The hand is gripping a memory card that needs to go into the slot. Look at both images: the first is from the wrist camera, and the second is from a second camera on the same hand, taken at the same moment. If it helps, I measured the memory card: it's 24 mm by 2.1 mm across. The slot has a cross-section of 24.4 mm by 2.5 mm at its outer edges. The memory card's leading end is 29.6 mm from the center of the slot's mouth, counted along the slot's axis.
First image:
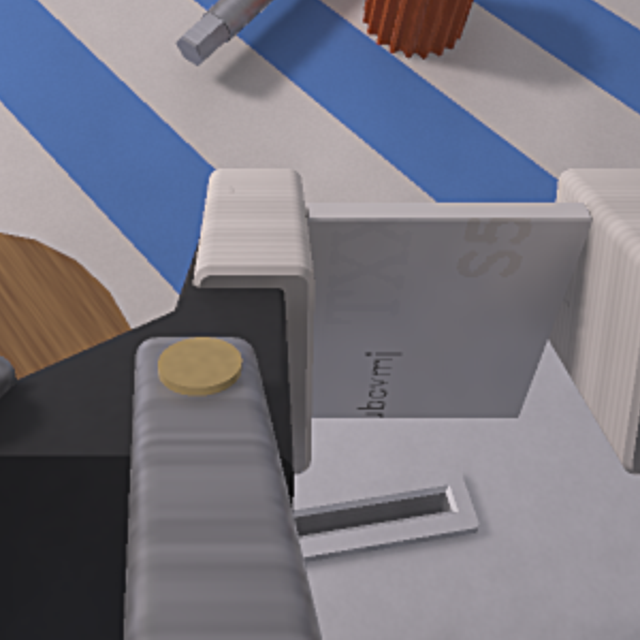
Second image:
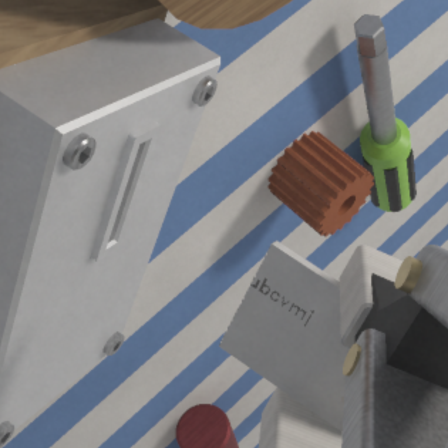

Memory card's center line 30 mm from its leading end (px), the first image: (444, 225)
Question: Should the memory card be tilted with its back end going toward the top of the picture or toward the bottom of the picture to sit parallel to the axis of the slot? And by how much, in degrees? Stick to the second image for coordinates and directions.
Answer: 0 degrees
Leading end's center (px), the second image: (246, 294)
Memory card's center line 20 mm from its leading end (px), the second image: (338, 356)
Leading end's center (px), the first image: (405, 410)
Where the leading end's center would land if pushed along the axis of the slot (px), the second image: (118, 207)
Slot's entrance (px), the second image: (128, 195)
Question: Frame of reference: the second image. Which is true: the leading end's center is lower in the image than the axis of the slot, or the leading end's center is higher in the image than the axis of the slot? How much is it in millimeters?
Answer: Lower, 2.9 mm
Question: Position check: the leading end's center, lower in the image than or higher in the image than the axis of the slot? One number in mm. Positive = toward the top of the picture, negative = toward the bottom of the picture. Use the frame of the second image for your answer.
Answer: -2.9
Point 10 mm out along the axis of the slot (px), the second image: (170, 224)
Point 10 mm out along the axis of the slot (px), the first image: (368, 478)
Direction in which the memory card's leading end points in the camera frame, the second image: [-0.83, -0.53, 0.19]
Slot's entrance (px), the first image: (362, 513)
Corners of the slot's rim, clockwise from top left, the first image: (271, 519), (446, 490), (452, 508), (274, 538)
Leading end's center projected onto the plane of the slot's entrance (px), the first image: (380, 528)
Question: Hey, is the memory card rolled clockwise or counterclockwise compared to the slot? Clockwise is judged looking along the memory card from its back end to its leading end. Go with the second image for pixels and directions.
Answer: Clockwise
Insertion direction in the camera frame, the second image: [-0.83, -0.53, 0.19]
